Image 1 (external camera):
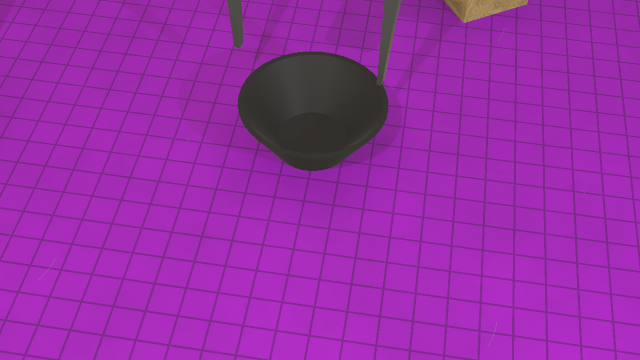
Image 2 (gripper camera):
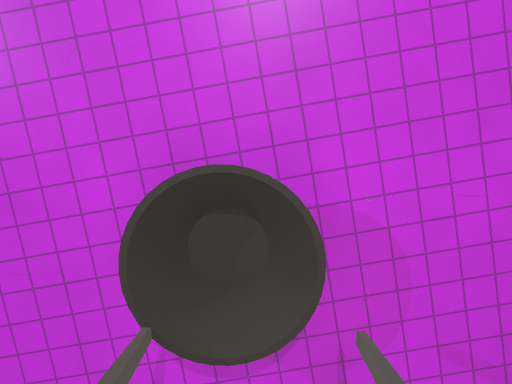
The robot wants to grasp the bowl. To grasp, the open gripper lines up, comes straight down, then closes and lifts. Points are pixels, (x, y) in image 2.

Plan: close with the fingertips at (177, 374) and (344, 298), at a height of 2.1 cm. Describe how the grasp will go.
A finger catches its edge, and pushes it aside.
